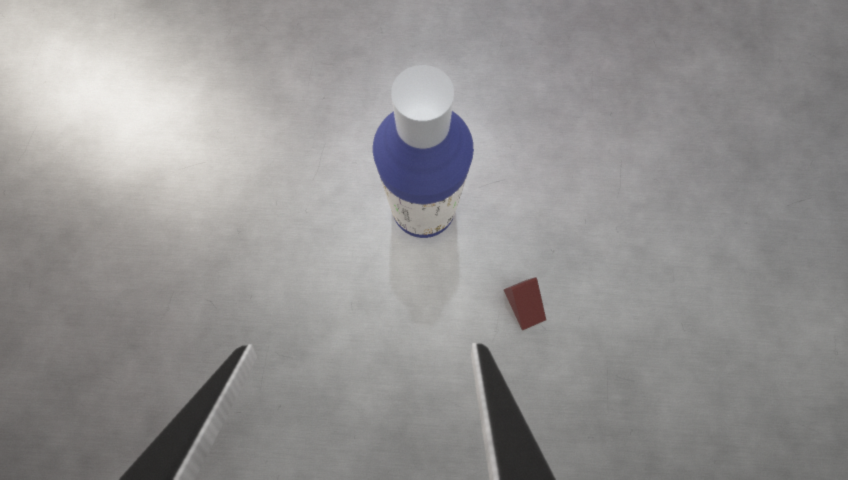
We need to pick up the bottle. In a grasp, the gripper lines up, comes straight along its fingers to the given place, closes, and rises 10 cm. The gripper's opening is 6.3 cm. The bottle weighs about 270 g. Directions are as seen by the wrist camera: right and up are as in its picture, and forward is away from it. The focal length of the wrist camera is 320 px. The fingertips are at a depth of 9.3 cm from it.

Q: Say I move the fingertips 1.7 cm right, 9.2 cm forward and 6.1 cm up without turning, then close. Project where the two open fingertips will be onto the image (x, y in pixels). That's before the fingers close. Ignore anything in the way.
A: (368, 190) and (477, 189)

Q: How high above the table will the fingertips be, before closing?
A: 11.7 cm

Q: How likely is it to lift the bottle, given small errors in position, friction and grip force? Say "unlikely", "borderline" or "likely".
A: unlikely

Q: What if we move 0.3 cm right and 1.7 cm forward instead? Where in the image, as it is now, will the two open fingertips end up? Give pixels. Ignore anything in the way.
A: (289, 332) and (472, 331)

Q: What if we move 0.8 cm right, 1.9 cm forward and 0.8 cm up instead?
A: (307, 308) and (487, 306)
